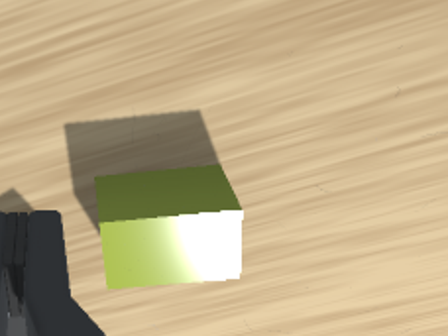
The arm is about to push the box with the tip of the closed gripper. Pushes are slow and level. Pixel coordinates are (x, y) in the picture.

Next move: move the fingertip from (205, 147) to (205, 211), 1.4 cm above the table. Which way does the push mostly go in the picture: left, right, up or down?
down

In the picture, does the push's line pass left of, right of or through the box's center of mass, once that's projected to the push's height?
Right of it

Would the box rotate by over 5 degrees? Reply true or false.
true
